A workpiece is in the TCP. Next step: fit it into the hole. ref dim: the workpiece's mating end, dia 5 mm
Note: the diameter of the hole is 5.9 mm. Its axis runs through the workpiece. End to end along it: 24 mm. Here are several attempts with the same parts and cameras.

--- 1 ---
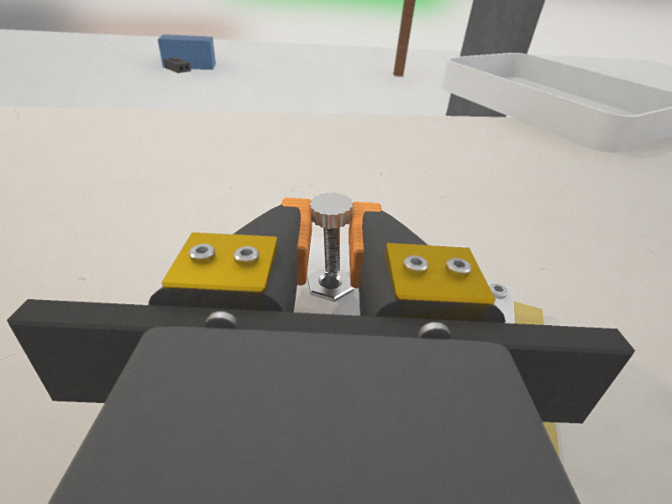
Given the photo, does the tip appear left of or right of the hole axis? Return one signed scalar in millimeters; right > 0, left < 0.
0.4
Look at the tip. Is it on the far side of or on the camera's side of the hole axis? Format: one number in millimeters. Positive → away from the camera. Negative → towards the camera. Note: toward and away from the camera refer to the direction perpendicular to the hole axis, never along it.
1.9

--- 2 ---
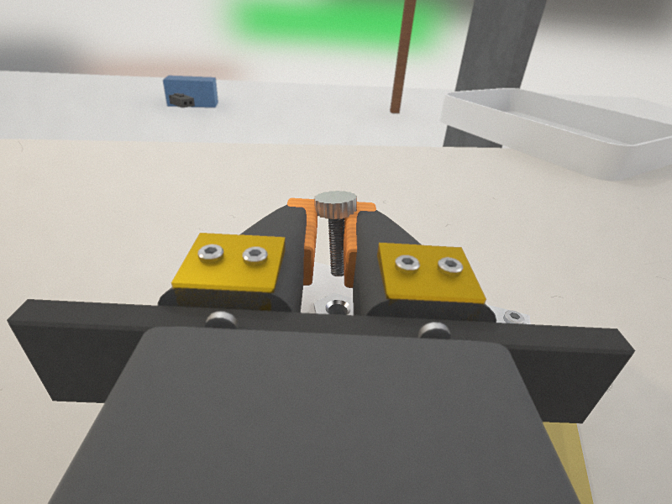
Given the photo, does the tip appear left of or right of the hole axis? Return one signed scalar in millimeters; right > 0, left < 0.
-0.7
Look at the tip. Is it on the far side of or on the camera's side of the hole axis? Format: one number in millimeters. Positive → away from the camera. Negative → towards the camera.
7.2

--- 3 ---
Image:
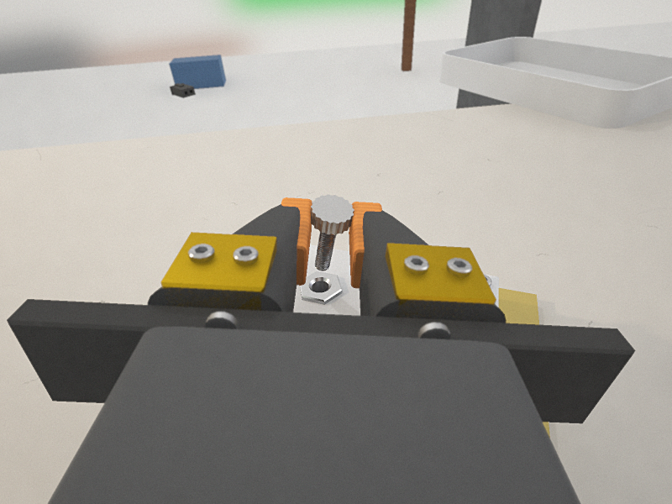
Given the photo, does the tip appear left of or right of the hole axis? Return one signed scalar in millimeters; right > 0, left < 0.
1.2
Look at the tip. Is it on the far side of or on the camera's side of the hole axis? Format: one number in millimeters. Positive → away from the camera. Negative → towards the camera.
-0.8

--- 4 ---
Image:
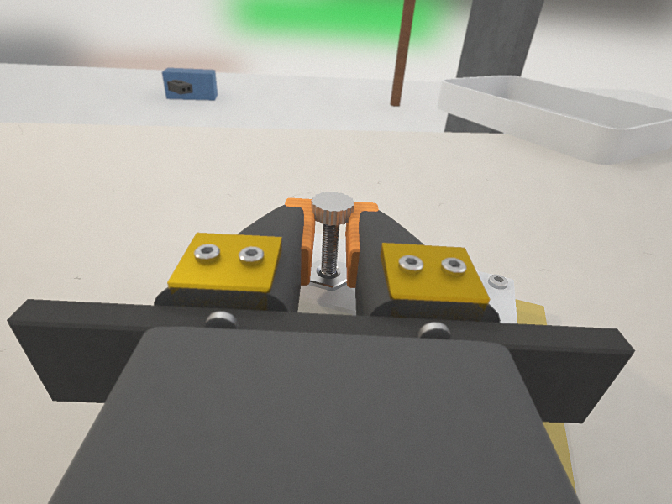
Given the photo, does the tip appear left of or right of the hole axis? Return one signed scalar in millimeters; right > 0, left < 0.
0.0
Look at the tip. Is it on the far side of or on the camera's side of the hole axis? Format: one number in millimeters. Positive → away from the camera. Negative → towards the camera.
-0.1

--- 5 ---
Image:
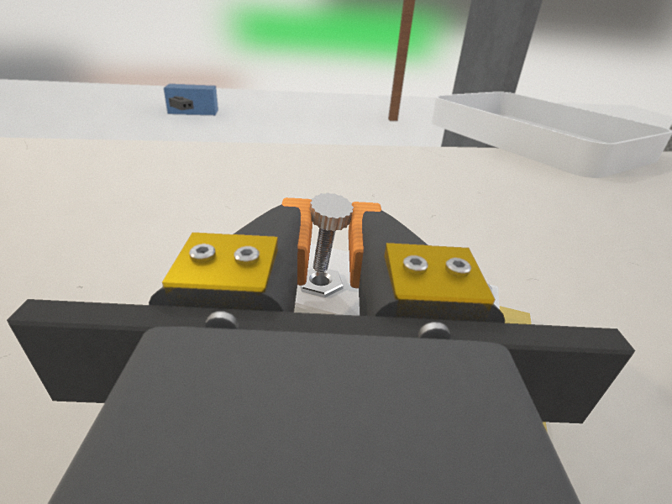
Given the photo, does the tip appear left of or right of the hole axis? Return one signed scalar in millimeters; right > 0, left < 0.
-0.4
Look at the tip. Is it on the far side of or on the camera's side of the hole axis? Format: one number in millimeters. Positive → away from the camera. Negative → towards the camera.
-1.4

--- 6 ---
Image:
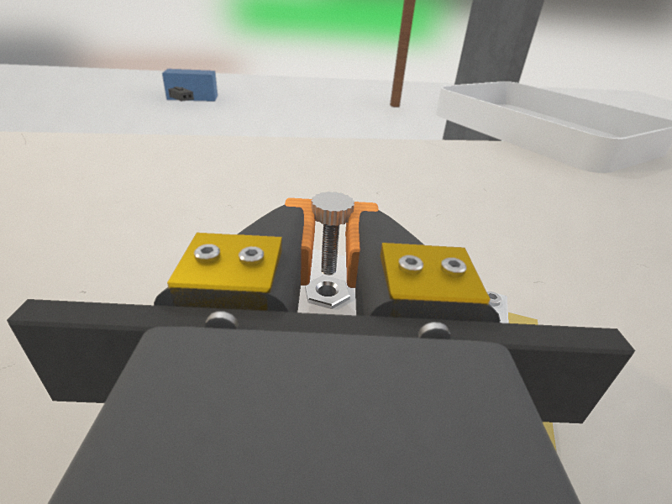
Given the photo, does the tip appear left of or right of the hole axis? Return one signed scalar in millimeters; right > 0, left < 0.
0.0
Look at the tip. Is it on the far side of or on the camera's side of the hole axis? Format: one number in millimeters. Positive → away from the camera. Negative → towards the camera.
0.0

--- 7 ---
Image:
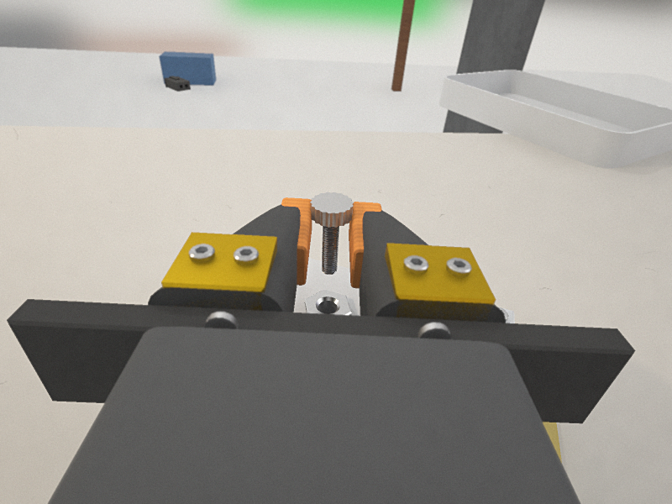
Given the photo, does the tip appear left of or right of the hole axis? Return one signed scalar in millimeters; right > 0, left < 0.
-0.4
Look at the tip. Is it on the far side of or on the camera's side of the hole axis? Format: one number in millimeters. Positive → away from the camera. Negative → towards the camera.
7.3

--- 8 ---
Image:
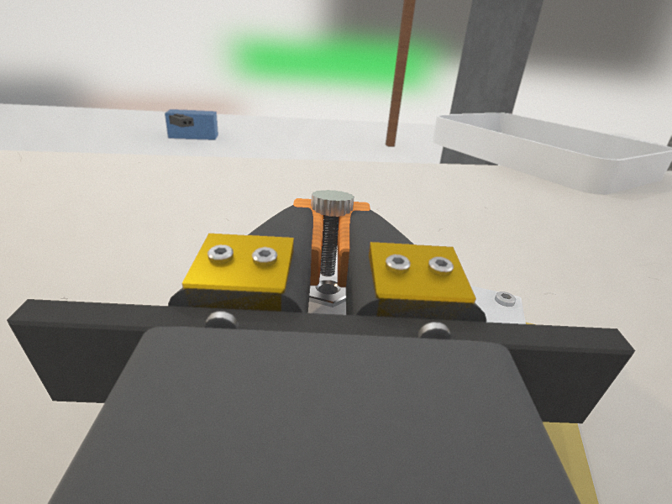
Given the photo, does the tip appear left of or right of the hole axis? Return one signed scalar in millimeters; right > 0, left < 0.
-0.7
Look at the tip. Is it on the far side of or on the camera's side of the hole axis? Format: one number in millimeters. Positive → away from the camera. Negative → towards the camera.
3.5
